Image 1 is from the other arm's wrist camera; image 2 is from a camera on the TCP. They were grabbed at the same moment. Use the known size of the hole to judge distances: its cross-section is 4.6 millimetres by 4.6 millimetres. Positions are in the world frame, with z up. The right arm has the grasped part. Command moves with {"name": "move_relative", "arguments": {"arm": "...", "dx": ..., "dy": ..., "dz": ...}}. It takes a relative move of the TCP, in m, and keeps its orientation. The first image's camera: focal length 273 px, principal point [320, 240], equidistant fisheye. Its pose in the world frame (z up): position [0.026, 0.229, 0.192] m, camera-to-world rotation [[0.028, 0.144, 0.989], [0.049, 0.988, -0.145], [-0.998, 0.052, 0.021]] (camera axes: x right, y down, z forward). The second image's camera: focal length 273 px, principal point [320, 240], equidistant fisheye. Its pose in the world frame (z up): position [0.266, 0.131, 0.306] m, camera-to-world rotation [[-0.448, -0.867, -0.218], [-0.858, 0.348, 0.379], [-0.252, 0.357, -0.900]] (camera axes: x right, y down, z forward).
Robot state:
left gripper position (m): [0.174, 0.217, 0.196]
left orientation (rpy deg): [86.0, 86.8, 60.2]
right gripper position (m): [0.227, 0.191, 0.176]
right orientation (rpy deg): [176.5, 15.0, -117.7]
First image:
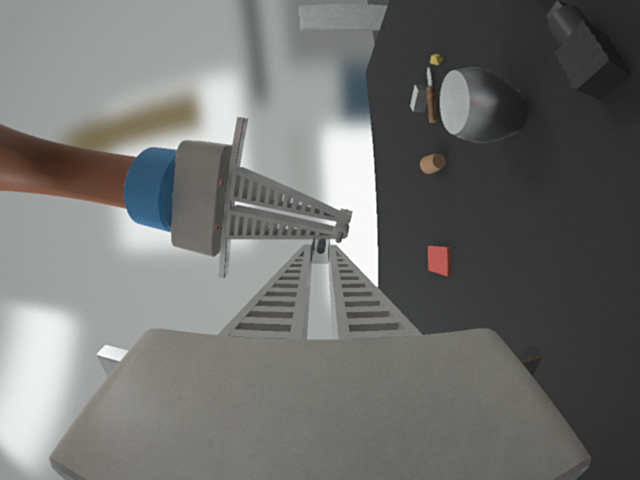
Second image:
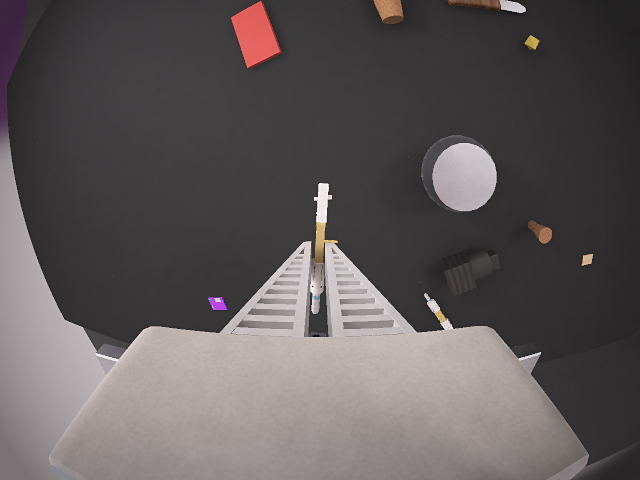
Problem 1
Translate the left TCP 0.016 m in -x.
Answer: {"name": "move_relative", "arguments": {"arm": "left", "dx": -0.016, "dy": 0.000, "dz": 0.000}}

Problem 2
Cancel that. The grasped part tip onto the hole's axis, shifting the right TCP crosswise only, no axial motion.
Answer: {"name": "move_relative", "arguments": {"arm": "right", "dx": -0.001, "dy": -0.003, "dz": 0.009}}
